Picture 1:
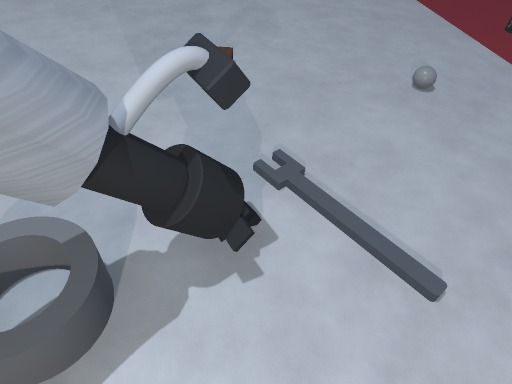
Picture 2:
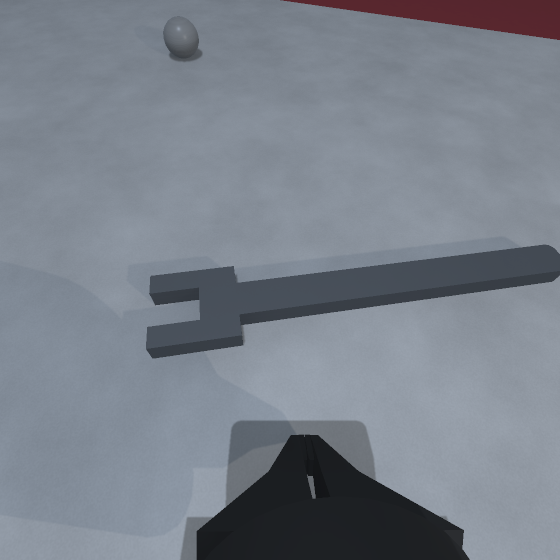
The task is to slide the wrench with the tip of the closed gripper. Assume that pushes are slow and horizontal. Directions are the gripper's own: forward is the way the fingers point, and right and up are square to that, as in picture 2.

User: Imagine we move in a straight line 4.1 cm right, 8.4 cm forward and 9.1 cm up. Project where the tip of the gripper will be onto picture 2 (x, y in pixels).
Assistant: [361, 219]

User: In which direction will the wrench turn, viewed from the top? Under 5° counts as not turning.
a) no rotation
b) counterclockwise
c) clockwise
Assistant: c
